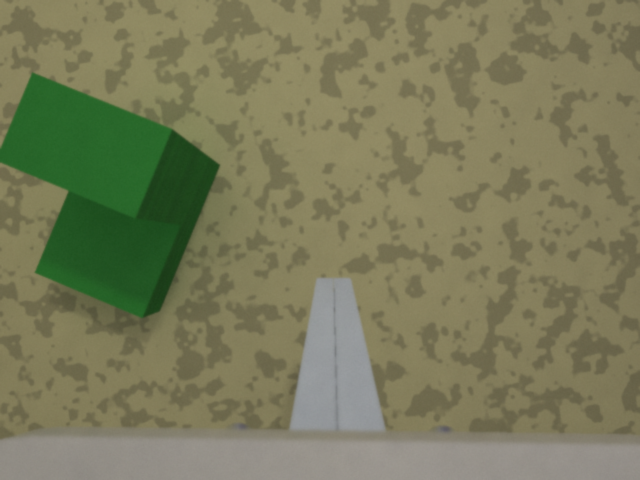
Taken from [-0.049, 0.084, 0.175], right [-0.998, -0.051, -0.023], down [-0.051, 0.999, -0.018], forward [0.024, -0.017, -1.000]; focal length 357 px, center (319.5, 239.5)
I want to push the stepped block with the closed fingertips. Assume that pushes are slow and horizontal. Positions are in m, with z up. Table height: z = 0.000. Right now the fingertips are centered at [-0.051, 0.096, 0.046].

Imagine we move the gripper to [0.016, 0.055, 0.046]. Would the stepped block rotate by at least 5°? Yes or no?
Yes

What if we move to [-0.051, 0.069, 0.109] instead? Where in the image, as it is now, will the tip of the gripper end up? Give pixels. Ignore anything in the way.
[346, 166]

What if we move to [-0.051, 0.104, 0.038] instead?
[332, 299]

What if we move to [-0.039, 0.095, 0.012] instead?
[305, 269]

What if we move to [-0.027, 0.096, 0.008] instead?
[281, 271]

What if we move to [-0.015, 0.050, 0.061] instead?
[230, 137]
